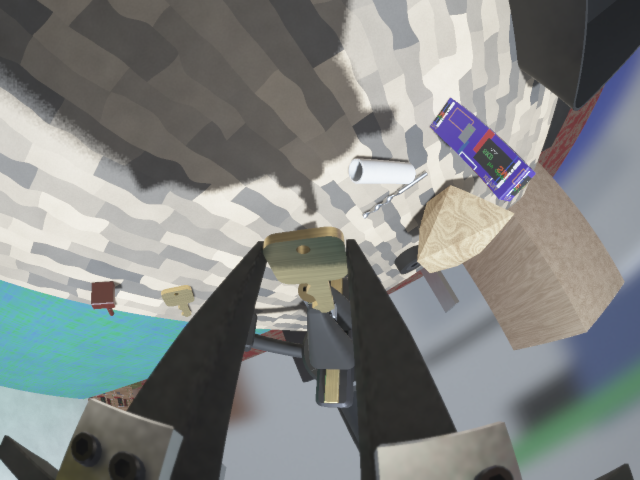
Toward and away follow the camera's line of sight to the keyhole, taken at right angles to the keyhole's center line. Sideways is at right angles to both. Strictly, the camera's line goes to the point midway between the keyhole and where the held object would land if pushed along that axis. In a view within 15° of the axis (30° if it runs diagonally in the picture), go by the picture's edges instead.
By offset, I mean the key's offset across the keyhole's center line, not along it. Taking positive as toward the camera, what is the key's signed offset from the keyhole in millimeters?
+18.4 mm
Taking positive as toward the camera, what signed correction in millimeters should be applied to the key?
-18.4 mm
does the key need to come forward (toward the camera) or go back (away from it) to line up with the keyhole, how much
back, 18.4 mm
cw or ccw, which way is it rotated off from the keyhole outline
ccw
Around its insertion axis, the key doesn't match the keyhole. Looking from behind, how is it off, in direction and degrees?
Counter-clockwise by 6°
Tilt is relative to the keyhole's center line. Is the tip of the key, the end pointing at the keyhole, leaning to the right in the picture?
No
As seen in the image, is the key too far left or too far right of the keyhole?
Too far right
